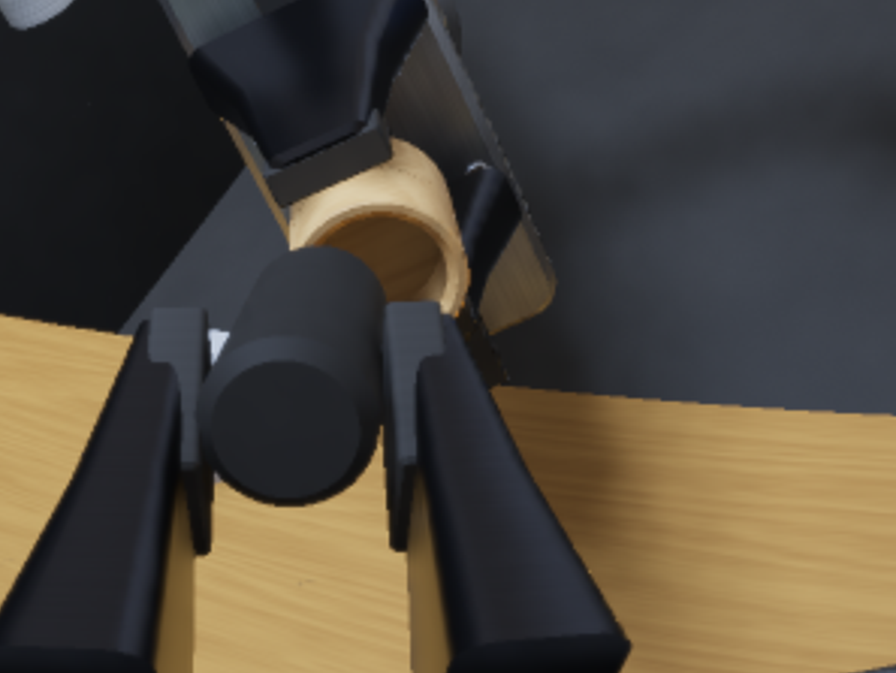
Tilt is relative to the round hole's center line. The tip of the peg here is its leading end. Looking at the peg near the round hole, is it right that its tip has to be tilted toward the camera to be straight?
Yes

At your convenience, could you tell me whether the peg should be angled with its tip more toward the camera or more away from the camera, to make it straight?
Toward

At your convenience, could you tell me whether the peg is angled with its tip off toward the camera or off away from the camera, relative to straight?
Away

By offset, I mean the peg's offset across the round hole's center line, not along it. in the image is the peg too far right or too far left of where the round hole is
too far left

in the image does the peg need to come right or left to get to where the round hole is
right

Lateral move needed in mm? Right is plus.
7.9 mm

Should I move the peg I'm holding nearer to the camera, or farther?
I should move it farther.

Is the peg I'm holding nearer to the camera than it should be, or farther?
It's nearer than it should be.

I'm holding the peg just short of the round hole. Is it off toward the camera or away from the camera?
It's off toward the camera.

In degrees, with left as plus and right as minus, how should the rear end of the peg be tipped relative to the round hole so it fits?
-4°
